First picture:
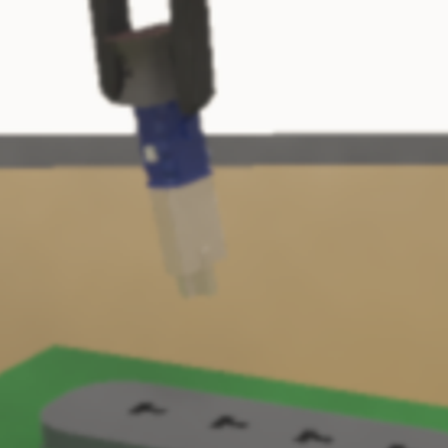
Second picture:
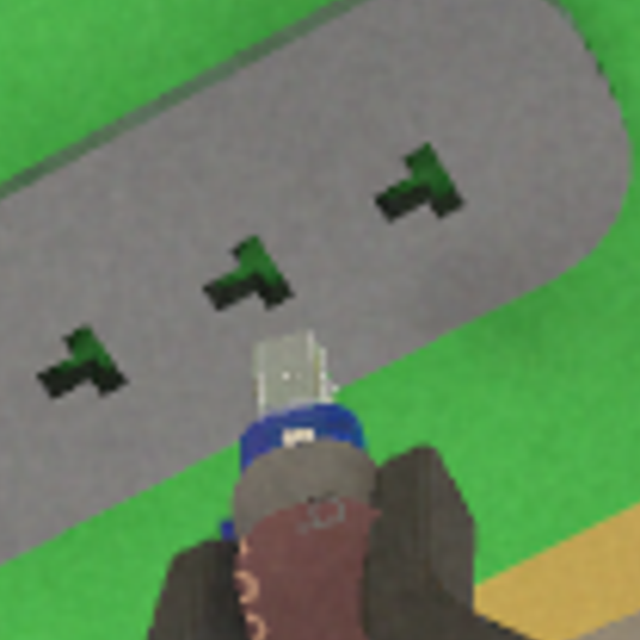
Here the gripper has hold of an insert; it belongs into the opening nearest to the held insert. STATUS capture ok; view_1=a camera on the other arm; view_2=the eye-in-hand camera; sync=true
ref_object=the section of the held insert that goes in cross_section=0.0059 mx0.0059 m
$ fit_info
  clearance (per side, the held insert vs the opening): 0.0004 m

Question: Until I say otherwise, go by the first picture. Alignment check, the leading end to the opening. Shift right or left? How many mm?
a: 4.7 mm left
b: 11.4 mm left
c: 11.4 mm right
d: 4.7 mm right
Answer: d
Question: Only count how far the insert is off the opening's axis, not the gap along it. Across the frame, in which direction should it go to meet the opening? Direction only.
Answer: right
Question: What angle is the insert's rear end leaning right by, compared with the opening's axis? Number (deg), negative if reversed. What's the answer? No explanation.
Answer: -9.7
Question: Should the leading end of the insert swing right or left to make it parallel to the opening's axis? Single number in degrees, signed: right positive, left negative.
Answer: -9.7
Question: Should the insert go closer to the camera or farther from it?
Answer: Closer
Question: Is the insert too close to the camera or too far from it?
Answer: Too far
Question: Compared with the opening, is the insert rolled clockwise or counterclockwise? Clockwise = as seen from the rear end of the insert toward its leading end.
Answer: Clockwise
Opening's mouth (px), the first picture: (231, 423)
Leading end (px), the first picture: (203, 293)
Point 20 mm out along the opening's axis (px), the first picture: (229, 319)
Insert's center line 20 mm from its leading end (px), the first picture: (180, 182)
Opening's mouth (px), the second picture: (242, 282)
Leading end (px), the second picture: (294, 386)
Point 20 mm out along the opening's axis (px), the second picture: (233, 390)
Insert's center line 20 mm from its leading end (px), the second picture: (309, 478)
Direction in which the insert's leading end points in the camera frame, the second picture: [-0.14, -0.30, 0.94]
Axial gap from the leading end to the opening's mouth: 23.9 mm
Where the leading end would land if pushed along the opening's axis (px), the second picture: (299, 258)
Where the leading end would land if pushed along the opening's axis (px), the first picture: (206, 418)
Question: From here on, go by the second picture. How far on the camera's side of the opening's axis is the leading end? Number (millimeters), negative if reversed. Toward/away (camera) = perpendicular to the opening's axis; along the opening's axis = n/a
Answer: 2.7
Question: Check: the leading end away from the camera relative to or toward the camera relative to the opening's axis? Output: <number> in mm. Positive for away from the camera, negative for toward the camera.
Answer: -2.7
